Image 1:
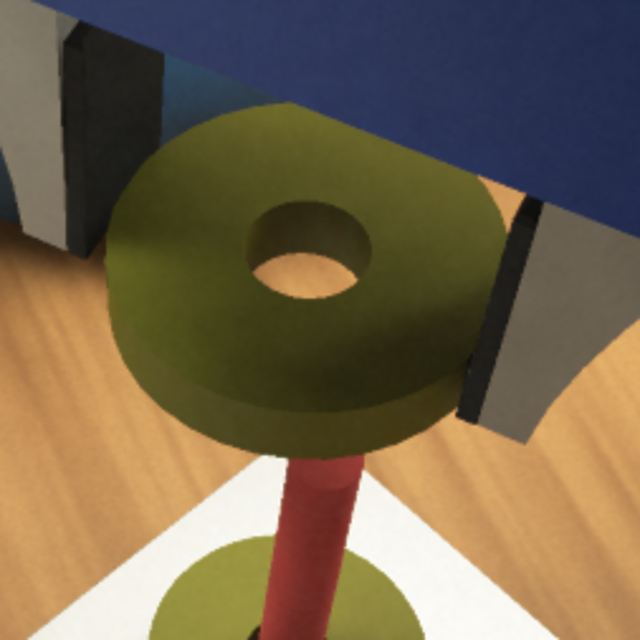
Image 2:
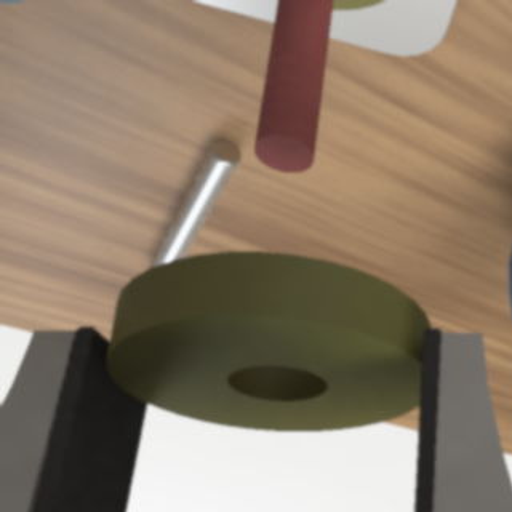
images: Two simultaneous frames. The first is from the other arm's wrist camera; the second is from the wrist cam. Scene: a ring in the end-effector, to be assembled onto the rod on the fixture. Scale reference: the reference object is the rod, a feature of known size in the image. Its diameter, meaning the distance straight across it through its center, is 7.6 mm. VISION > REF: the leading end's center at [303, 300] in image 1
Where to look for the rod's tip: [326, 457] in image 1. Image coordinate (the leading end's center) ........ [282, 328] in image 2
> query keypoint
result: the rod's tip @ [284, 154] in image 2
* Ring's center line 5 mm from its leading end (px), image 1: [306, 262]
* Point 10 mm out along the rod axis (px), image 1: [337, 400]
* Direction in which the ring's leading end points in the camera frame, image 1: [0.02, 0.55, 0.83]
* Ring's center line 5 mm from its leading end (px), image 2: [279, 369]
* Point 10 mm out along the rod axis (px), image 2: [275, 219]
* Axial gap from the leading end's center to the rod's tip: 27 mm
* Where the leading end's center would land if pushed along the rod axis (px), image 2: [307, 138]
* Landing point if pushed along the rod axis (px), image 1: [277, 466]

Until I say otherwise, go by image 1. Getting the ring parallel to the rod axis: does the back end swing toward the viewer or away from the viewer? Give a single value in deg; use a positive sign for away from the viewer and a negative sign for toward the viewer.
-1

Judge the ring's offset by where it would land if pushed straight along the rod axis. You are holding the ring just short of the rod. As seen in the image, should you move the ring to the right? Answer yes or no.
Yes

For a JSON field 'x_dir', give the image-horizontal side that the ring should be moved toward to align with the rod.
right

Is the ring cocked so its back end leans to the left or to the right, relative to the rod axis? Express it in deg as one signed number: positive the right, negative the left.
-2

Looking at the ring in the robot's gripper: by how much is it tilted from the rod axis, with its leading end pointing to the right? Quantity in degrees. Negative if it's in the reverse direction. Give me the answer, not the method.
2

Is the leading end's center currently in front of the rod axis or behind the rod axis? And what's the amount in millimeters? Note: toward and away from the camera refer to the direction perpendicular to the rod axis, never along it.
In front, 2 mm

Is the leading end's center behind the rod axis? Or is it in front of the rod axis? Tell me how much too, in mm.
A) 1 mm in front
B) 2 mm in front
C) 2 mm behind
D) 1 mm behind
B
